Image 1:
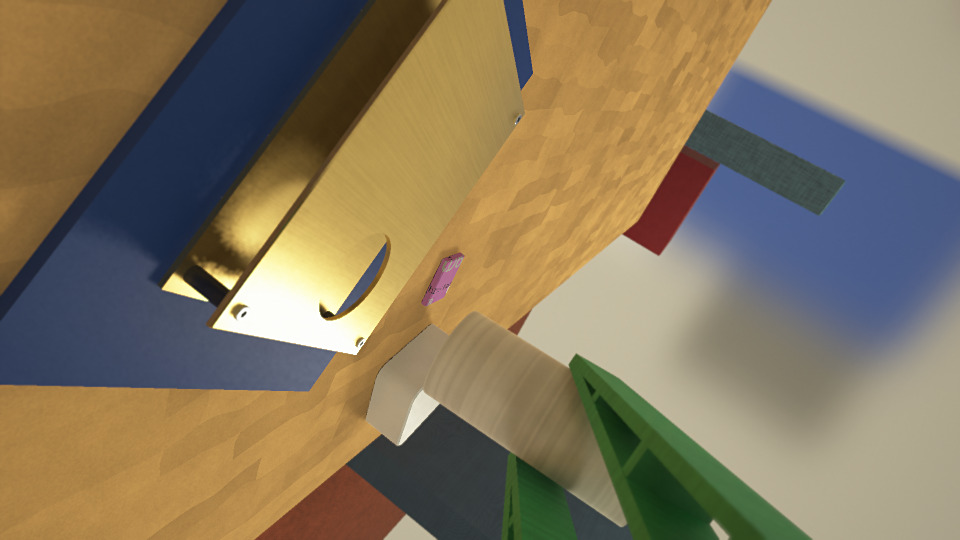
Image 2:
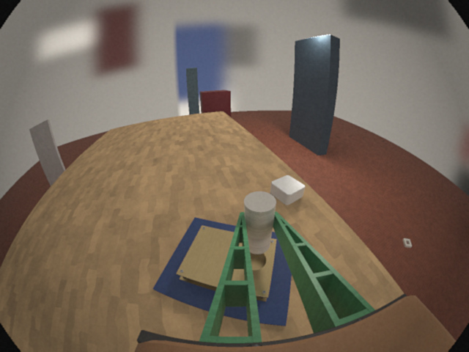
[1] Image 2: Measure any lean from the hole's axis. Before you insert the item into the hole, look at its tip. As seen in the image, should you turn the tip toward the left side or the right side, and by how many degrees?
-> The left side, 2 degrees

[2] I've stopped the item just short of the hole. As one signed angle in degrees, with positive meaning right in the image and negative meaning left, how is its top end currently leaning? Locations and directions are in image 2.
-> -2°

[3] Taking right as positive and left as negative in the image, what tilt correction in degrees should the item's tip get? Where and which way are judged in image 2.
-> -2°

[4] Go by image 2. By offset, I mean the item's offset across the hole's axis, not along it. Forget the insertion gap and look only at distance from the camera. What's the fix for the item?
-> Move it away from the camera.

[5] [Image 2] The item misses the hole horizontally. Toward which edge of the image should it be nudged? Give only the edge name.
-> left

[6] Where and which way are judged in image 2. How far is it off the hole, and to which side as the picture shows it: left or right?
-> 1 mm to the right

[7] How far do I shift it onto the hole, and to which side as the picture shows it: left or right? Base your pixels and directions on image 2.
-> 1 mm to the left
